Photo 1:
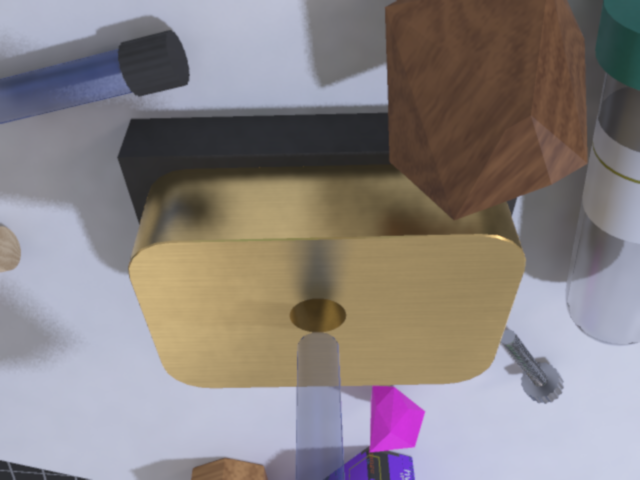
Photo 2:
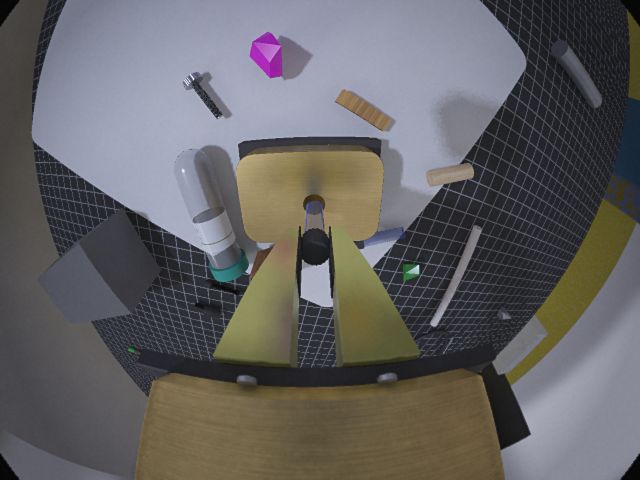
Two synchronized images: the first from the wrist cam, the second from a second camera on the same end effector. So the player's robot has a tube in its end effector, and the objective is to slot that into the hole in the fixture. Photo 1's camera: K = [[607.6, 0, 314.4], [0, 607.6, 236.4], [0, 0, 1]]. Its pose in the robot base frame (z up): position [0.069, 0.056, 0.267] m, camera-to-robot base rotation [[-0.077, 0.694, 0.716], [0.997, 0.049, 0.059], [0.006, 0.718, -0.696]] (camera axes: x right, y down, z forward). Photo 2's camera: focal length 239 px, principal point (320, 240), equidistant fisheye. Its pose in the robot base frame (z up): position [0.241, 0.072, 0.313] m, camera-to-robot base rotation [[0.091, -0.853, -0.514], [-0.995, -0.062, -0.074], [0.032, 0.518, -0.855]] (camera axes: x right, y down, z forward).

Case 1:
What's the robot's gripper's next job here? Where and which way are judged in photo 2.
It's lined up and straight, so slide it straight in.
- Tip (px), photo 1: (318, 343)
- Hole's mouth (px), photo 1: (317, 316)
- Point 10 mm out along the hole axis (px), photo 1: (318, 351)
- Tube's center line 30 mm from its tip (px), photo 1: (319, 470)
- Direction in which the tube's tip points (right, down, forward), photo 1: [-0.01, -0.72, 0.70]
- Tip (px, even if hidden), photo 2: (314, 207)
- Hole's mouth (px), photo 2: (314, 204)
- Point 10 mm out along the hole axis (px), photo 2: (314, 211)
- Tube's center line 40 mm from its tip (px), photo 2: (315, 244)
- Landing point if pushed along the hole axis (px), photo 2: (314, 202)
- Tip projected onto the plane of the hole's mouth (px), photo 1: (317, 318)
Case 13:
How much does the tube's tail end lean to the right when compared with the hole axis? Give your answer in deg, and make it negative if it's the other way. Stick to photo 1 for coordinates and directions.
0
